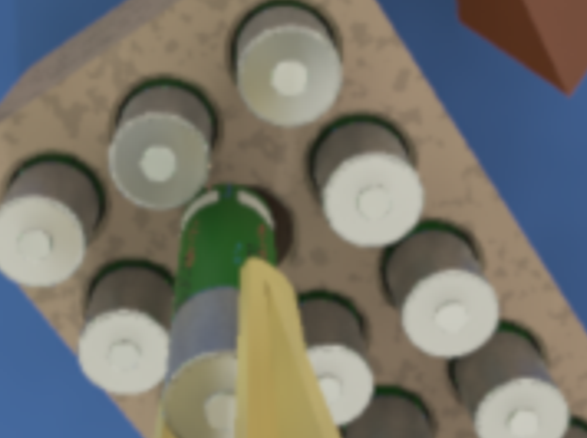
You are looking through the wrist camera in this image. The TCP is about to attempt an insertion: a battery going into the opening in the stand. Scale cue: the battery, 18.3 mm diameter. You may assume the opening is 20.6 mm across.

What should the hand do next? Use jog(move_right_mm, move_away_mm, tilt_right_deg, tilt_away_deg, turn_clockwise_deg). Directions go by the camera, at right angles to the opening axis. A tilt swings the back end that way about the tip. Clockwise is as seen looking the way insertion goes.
jog(3.6, 3.2, 0, -1, 0)
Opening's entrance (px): [244, 236]
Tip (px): [226, 223]
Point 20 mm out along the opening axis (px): [245, 278]
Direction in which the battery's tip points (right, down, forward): [0.00, -0.34, 0.94]
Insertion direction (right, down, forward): [0.00, -0.31, 0.95]
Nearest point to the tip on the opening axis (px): [244, 237]
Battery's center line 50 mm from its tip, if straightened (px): [225, 345]
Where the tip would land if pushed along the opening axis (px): [226, 222]
